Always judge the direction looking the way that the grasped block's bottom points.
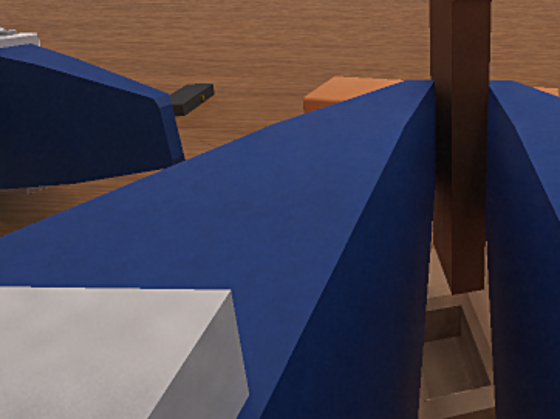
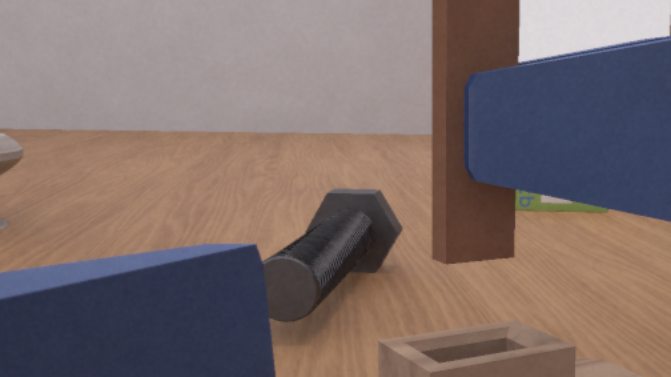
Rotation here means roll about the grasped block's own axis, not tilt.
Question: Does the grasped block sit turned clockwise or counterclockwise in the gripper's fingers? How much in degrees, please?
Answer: 15.2° counterclockwise
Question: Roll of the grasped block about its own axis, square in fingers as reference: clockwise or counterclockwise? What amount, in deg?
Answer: 15.2° counterclockwise
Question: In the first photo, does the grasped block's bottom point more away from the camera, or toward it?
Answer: away
